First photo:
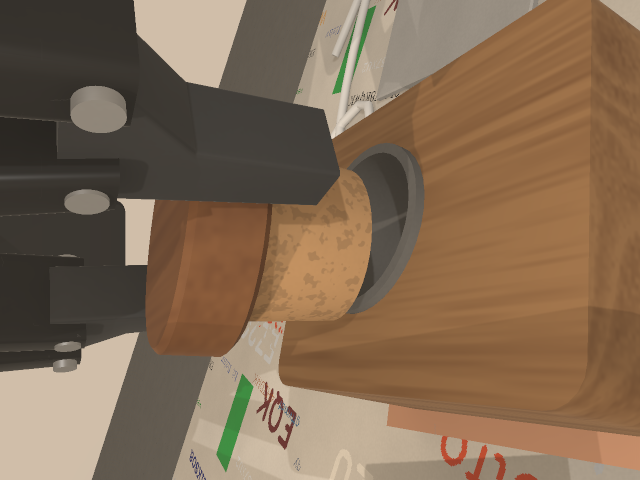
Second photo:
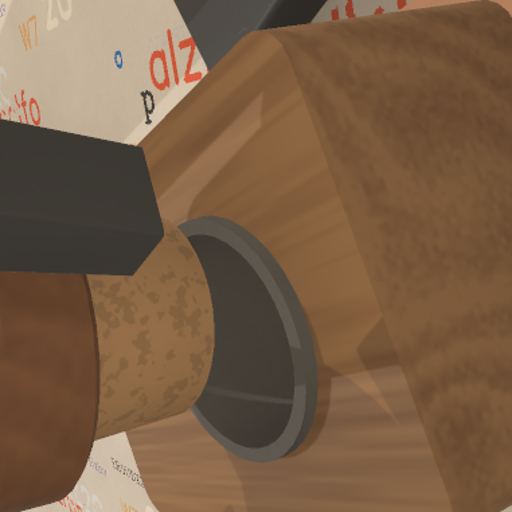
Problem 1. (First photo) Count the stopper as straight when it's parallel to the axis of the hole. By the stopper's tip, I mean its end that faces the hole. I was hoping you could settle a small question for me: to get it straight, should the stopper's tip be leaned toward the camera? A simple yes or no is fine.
No
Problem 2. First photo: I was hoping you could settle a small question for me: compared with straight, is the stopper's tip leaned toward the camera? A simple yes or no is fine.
Yes
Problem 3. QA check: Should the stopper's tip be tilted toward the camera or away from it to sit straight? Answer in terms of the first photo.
The tip should be tilted 2.5° away from the camera.
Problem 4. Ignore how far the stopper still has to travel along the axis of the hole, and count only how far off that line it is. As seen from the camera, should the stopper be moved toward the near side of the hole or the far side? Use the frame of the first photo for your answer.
far
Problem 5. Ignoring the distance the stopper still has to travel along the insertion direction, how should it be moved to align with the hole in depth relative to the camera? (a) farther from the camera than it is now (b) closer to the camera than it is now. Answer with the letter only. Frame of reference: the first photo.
a
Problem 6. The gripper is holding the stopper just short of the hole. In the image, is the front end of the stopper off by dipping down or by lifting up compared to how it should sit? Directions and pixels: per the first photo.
up
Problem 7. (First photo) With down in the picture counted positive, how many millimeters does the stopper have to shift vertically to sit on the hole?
-5 mm
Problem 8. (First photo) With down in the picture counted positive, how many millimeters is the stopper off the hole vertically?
5 mm
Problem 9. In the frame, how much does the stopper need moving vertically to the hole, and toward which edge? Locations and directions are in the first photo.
5 mm, toward the top edge
